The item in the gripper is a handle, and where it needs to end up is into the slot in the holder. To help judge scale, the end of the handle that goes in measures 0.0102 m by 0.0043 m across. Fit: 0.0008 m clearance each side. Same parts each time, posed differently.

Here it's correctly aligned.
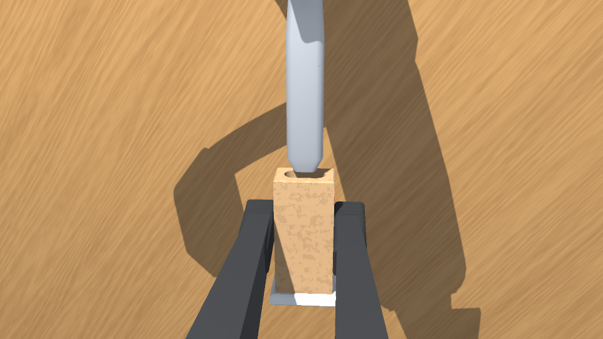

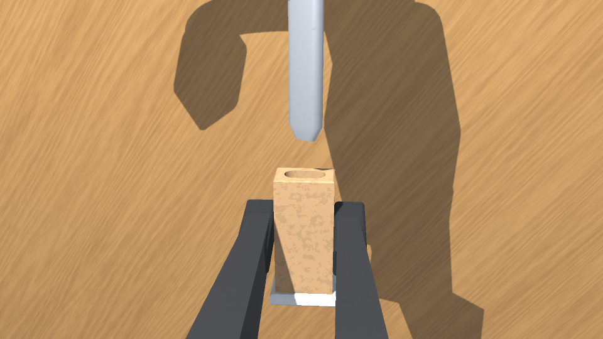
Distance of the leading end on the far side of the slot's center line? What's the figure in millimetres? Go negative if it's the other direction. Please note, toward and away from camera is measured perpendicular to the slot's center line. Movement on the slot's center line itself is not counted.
-2
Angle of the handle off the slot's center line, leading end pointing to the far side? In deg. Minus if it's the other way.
-1
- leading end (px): x=305, y=139
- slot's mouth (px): x=304, y=174
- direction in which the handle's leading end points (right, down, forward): [0.00, 0.94, 0.34]
